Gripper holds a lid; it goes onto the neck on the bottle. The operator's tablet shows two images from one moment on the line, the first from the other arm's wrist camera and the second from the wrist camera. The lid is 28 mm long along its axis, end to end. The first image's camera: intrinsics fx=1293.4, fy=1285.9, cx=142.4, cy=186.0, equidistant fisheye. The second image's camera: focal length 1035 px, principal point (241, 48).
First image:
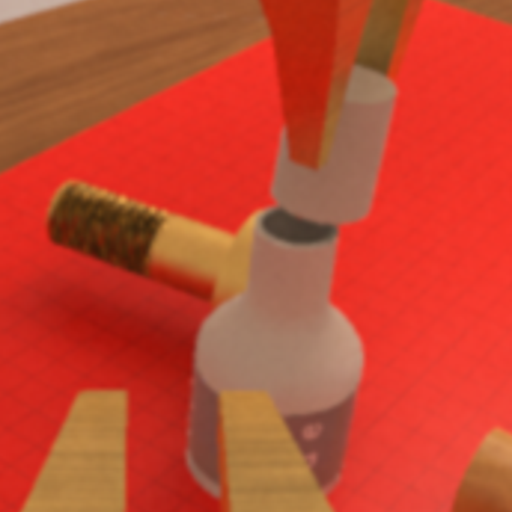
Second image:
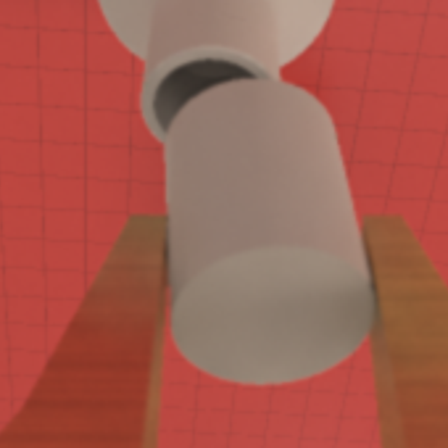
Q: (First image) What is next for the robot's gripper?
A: Tilt the lid's back end 4° left and 3° to the near side, pivoting on its leading end. Shift the lid 4 mm left and 4 mm to the near side. Then slide it straight on.
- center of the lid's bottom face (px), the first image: (320, 199)
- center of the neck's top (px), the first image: (296, 225)
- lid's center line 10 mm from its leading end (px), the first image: (329, 158)
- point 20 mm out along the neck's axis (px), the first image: (307, 143)
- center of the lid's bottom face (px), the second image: (250, 145)
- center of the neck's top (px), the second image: (211, 106)
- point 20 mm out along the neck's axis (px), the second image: (206, 211)
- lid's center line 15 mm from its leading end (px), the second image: (261, 229)
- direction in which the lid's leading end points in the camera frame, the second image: [-0.08, -0.58, 0.81]
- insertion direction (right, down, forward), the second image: [0.00, -0.55, 0.84]
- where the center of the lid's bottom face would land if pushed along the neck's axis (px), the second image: (249, 121)
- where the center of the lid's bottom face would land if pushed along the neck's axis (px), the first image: (317, 219)
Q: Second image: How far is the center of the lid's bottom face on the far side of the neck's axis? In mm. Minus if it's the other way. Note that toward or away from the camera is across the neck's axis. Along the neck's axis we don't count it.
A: 2
